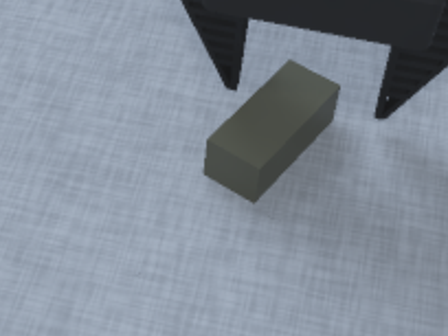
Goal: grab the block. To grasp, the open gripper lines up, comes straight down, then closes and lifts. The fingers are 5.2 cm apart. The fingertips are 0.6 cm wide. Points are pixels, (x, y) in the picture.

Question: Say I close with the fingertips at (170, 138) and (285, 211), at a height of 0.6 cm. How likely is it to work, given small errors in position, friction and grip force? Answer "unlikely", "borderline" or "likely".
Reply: likely
